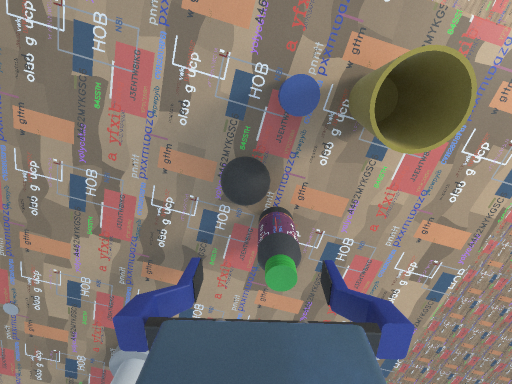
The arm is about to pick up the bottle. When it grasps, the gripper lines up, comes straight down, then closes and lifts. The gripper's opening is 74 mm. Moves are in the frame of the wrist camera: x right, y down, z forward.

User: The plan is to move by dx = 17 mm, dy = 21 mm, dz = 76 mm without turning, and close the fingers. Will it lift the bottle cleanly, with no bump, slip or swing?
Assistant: Yes.
